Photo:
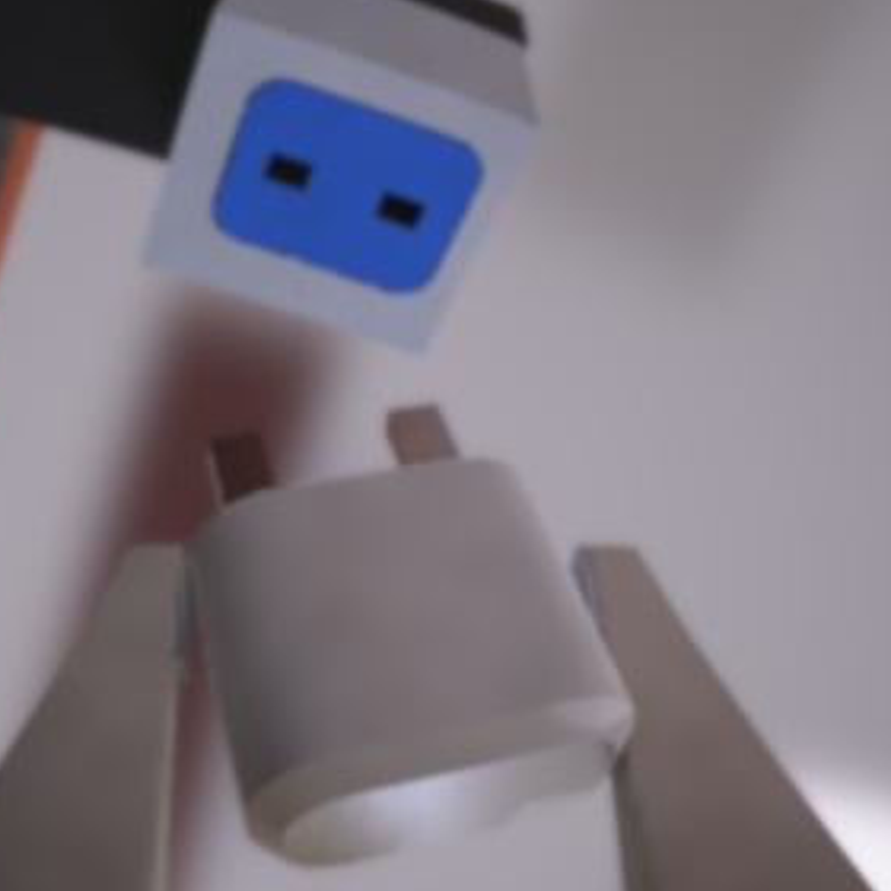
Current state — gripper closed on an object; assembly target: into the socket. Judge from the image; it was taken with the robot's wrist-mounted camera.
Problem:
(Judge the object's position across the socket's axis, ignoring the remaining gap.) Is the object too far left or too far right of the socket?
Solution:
right
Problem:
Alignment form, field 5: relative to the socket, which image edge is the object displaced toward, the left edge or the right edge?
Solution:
Right edge
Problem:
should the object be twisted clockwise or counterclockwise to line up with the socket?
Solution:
clockwise
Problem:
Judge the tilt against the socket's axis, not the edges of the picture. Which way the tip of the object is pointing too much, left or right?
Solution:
It points too much to the left.
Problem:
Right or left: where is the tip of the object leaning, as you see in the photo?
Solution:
left
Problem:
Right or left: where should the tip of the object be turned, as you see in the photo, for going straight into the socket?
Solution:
right
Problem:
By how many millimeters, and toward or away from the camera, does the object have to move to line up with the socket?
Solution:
8.5 mm away from the camera.
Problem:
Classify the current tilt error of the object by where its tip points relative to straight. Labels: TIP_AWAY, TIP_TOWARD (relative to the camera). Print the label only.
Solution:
TIP_TOWARD
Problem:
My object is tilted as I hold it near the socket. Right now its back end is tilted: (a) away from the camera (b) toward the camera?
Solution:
a
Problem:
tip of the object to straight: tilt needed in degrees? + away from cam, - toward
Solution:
+3°
